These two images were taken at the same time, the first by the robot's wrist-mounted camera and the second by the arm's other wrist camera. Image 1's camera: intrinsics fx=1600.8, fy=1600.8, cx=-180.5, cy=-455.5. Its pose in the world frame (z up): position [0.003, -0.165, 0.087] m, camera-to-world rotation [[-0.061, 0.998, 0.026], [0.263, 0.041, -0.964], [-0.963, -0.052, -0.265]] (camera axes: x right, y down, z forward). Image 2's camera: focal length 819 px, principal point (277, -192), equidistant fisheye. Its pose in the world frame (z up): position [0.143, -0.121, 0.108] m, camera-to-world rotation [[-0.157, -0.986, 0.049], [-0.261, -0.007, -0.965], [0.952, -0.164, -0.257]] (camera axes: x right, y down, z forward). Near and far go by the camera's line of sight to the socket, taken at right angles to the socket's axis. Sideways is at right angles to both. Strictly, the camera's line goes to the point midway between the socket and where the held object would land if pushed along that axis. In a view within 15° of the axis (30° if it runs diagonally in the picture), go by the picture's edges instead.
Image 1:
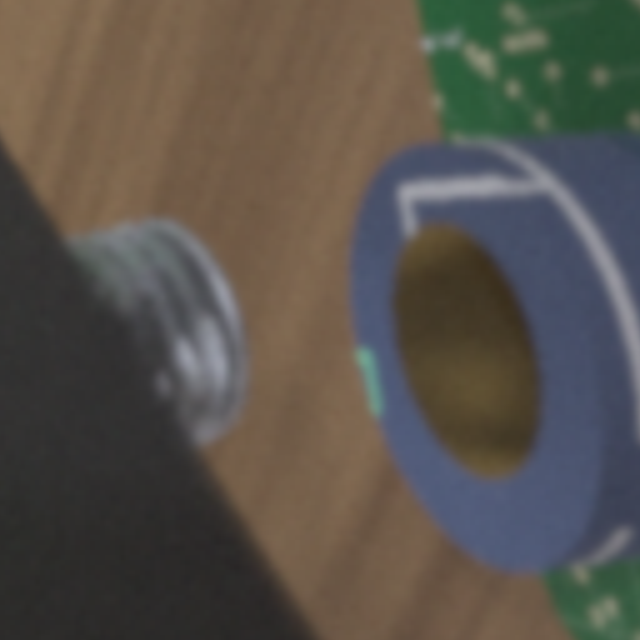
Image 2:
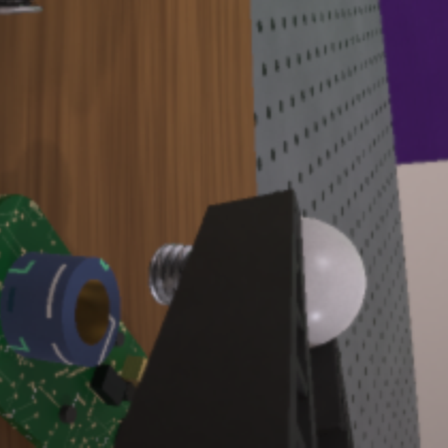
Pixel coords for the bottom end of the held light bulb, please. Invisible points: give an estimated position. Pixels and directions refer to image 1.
(188, 323)
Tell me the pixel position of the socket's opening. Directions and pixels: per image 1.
(461, 347)
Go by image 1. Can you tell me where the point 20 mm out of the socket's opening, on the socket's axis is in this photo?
(174, 374)
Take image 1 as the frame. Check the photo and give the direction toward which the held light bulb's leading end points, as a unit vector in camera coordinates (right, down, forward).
[0.91, -0.01, 0.42]
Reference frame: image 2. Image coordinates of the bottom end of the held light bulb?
(165, 274)
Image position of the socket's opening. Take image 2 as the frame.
(93, 312)
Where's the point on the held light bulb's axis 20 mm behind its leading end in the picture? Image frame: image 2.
(248, 280)
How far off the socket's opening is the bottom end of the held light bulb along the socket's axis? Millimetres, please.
12 mm
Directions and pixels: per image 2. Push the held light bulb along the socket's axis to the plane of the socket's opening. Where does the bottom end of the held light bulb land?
(113, 271)
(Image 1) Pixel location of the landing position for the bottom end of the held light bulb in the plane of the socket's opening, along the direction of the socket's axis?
(348, 310)
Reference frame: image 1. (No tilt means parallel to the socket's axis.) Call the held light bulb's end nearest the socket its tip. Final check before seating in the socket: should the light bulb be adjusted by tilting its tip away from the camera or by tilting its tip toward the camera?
It should be adjusted by tilting its tip 7° toward the camera.
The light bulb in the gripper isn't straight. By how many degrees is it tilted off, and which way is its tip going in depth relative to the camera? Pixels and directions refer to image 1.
7°, tip away from the camera
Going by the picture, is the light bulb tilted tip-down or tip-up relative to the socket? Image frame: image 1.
tip-up
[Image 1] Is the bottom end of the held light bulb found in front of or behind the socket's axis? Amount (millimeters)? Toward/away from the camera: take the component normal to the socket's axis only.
12 mm behind
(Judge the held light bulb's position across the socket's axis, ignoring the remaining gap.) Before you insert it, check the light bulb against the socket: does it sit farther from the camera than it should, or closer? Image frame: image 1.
Farther
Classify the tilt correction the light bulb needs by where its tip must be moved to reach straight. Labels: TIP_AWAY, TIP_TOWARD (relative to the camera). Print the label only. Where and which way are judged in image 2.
TIP_TOWARD
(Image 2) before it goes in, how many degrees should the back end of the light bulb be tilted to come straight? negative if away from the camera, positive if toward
-10°
